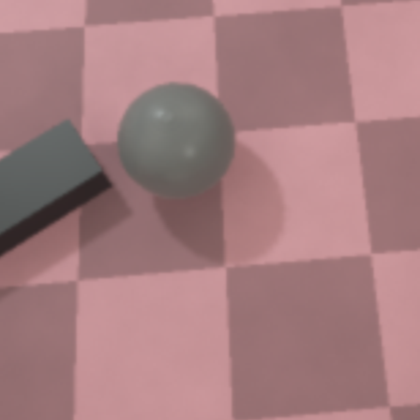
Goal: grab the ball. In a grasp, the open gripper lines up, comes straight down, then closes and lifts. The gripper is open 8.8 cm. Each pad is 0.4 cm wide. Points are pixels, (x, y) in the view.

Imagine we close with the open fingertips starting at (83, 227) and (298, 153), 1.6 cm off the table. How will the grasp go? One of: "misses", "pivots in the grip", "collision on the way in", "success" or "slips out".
slips out
